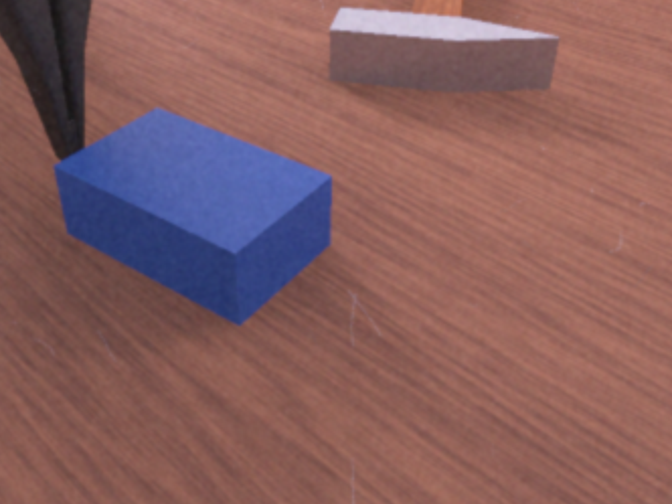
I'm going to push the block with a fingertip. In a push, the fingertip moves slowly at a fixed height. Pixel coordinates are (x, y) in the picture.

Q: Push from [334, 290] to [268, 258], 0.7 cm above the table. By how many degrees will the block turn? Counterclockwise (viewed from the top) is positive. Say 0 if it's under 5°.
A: 0
